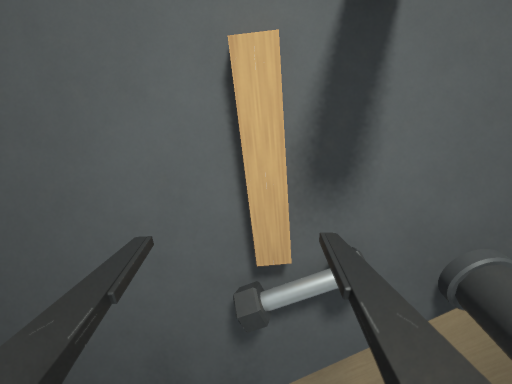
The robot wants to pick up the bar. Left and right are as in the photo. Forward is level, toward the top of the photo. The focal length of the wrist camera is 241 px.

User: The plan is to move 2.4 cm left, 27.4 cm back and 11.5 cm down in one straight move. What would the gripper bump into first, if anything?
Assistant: Nothing

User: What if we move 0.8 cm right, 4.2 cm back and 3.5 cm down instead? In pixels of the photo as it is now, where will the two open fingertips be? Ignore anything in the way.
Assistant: (195, 261) and (311, 259)

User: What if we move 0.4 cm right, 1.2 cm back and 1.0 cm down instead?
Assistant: (171, 248) and (319, 245)

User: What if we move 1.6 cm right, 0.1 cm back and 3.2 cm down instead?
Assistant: (199, 211) and (331, 208)

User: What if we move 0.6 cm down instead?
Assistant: (157, 233) and (316, 230)

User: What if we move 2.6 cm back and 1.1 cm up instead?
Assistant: (153, 298) and (319, 294)

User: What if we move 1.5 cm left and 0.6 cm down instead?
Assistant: (128, 233) and (286, 230)

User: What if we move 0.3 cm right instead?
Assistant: (160, 239) and (325, 236)
